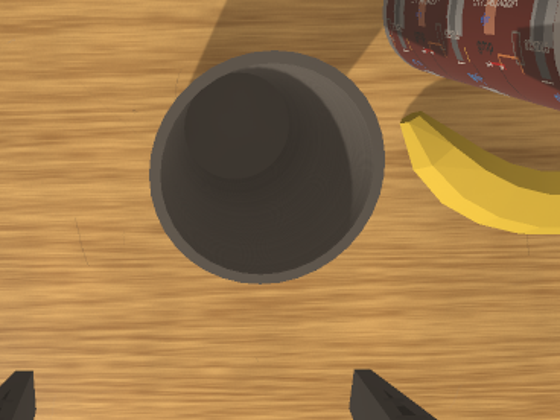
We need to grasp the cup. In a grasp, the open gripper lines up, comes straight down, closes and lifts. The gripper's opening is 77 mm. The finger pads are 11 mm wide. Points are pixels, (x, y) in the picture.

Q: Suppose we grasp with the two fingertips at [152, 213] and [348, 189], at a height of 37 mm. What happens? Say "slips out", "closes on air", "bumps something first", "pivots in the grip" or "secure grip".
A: secure grip
